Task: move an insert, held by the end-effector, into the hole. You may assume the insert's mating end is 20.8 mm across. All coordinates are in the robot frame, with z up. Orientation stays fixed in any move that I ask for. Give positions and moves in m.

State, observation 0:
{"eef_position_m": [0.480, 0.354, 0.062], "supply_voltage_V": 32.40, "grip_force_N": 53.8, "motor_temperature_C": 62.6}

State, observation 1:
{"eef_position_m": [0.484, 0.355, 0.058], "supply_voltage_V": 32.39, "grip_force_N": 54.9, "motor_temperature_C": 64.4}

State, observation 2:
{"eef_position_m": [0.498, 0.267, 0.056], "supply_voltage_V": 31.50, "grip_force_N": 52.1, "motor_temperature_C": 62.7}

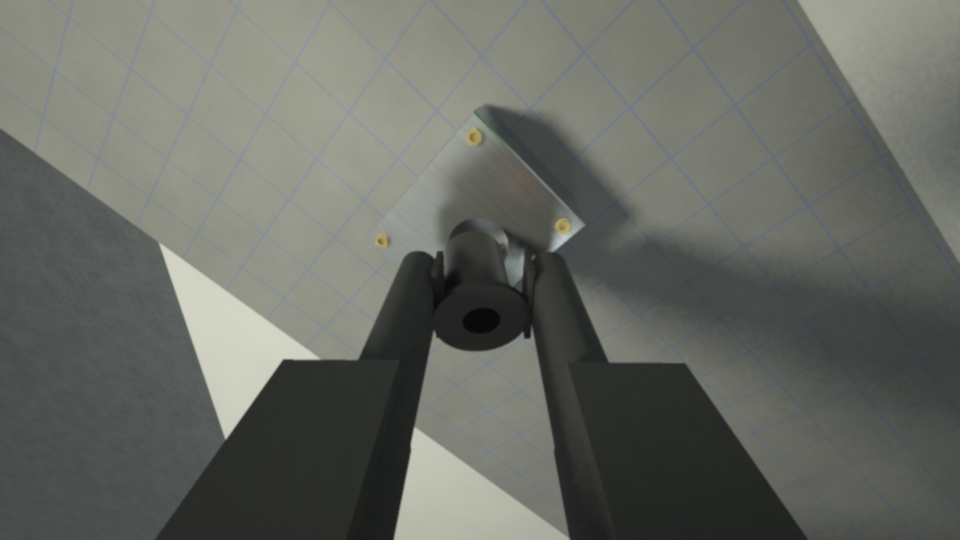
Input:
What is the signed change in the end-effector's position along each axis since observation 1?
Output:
[0.014, -0.088, -0.002]

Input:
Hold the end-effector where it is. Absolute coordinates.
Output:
[0.498, 0.267, 0.056]
